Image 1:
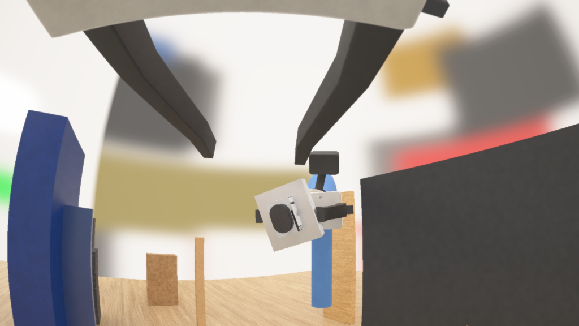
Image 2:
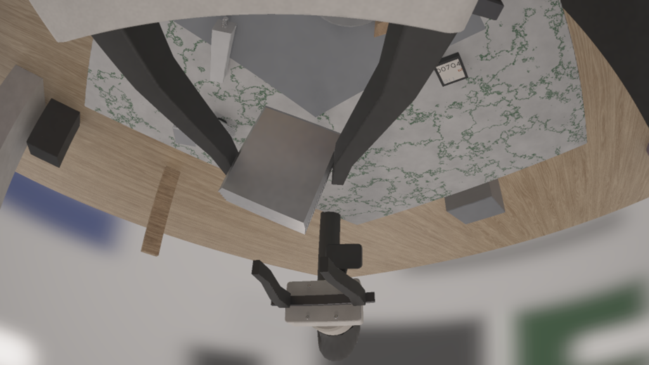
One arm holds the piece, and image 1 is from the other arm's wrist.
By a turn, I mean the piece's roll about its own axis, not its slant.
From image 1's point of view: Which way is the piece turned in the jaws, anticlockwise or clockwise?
Anticlockwise

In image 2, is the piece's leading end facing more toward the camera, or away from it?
Away
